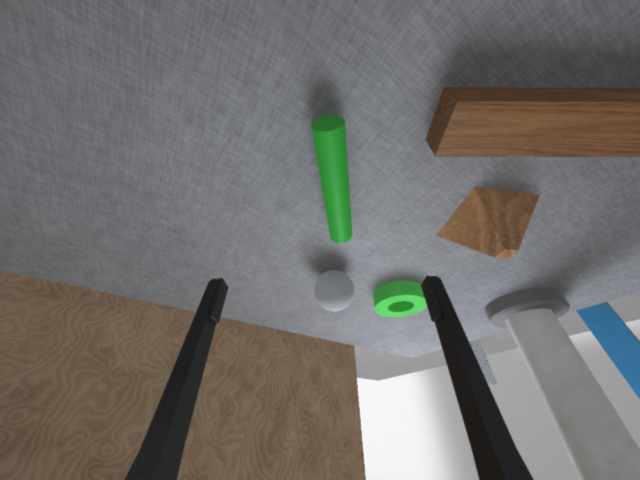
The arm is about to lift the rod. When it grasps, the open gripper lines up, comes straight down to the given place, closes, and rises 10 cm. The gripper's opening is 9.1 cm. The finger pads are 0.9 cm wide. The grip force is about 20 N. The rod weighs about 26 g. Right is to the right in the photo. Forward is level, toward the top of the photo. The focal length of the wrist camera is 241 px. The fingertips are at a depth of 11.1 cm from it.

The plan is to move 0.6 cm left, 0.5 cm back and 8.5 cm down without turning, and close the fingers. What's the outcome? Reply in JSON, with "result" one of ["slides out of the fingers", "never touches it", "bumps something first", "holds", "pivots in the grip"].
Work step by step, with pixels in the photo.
Open fingertips: [250, 180] and [379, 177]
Their height above the table: 0.6 cm
Way in: clear.
The fingers overlap it by 1.4 cm from their tips.
Width at the pads: 2.0 cm
Once gripped, the pads press on it about 10° from head-on.
Weight: about 26 g
Center of mass: [335, 190], 0.8 cm horizontally from the middle of where it's gripped
The pads can hold that.
Answer: {"result": "holds"}

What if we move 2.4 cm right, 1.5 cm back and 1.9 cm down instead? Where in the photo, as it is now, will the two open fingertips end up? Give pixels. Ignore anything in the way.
[285, 266] and [448, 264]

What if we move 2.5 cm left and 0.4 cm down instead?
[174, 274] and [366, 272]

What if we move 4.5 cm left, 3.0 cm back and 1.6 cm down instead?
[173, 283] and [324, 282]

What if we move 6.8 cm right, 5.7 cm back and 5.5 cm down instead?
[350, 257] and [466, 256]

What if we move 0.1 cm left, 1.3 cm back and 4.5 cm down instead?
[248, 229] and [394, 227]

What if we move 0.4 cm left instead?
[218, 282] and [415, 280]

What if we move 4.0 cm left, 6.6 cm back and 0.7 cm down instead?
[198, 322] and [330, 320]
